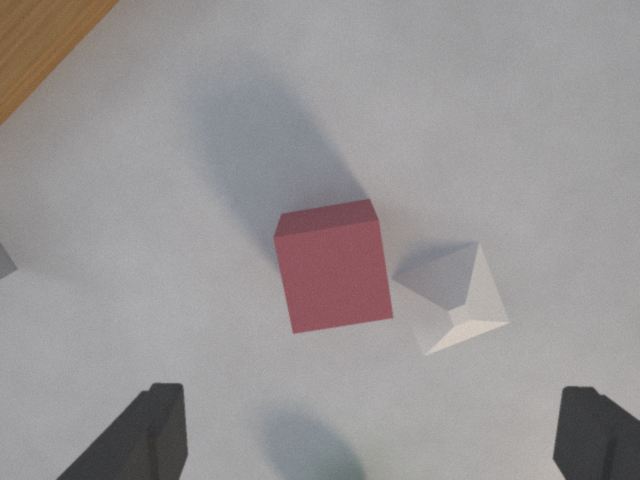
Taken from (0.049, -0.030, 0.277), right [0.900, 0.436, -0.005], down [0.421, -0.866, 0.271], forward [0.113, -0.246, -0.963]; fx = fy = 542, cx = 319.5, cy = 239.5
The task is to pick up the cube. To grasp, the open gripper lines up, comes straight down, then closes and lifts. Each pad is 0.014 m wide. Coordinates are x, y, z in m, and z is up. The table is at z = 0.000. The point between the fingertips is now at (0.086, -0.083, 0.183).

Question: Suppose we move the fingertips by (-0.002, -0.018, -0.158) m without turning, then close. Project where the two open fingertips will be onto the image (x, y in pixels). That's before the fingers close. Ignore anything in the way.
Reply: (247, 255) and (397, 256)

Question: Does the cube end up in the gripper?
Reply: Yes.

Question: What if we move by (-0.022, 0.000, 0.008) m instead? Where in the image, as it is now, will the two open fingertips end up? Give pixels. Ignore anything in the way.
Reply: (64, 399) and (471, 402)

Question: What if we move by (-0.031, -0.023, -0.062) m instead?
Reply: (115, 322) and (349, 324)

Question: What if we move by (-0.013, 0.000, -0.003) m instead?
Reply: (129, 388) and (493, 391)

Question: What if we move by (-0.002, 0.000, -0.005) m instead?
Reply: (183, 401) and (537, 404)

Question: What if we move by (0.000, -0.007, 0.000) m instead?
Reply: (175, 448) and (539, 451)

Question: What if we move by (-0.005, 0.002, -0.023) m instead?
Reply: (191, 349) and (501, 352)

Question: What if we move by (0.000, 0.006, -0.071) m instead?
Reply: (247, 274) and (474, 276)
